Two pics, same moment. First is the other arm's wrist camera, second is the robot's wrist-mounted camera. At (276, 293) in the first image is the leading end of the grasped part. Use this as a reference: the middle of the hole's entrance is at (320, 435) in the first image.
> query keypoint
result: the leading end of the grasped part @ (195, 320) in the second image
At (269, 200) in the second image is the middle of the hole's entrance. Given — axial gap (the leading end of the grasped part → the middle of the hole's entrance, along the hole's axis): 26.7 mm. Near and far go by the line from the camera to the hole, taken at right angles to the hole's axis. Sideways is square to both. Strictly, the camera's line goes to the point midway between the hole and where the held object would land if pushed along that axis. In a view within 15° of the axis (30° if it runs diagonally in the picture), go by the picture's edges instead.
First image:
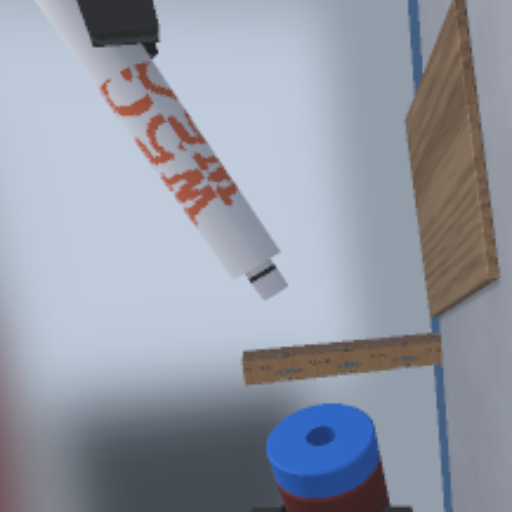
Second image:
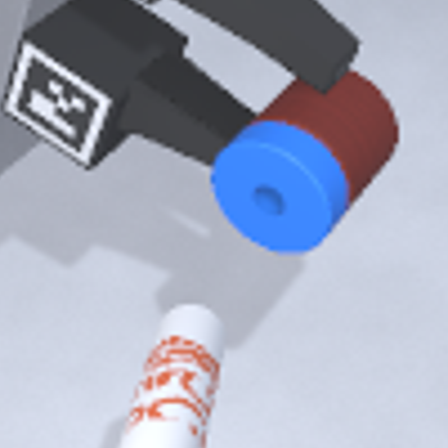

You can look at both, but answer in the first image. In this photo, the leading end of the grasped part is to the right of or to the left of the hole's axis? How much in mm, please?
0.9 mm left
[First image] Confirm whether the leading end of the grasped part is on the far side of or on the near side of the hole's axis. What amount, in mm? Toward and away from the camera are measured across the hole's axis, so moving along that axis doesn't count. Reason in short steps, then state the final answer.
The first image: tip at (276, 293), hole at (320, 435)
The second image: tip at (195, 320), hole at (269, 200)
Let g be the gap along the axis, d the offset away from the first image's camera, and s the offset to the right in the first image
s ≈ -0.9 mm
In the first image it looks 23.2 mm out along the axis: 0.77 g + 0.64 d = 23.2
In the second image it looks 17.2 mm out along the axis: 0.72 g - 0.37 d + 0.58 s = 17.2
Solving: g = 26.7 mm, d = 4.1 mm
=> 4.1 mm to the far side
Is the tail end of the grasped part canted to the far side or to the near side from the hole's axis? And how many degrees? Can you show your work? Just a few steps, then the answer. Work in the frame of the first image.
If it were straight, the grasped part would be seen about 61° from end-on
It's seen about 87° from end-on
Its tail end leans 87 - 61 = 26° to the far side, so its tip points to the near side
=> 26° to the far side
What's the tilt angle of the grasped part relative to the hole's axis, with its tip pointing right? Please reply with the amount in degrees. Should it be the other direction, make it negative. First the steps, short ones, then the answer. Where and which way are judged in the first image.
Tip at (276, 293)
30 mm back along its center line: (149, 108)
If it were straight, that would be at (220, 90)
The difference has a component of 79.7 px left
At about 7.95 px/mm, that's 79.7 / 7.95 = 10.0 mm
Its tail end leans asin(10.0 / 30) = 19° that way, so its tip points right
=> 19
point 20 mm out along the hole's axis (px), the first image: (295, 341)
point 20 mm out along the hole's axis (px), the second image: (193, 284)
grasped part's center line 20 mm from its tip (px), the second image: (176, 391)
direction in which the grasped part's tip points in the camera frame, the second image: [-0.13, -0.36, 0.93]
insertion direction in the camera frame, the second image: [0.34, -0.58, 0.74]
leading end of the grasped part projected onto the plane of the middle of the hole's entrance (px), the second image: (296, 204)
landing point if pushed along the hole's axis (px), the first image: (311, 422)
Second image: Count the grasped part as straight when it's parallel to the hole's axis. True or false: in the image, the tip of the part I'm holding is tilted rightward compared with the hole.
False
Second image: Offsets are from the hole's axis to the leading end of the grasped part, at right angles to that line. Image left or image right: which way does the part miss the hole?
Image right
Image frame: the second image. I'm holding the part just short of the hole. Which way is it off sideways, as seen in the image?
Right.
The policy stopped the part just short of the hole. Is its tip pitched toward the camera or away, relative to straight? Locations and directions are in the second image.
Its tip is pitched away from the camera.
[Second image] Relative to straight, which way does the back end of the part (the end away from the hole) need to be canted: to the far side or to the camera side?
Far side
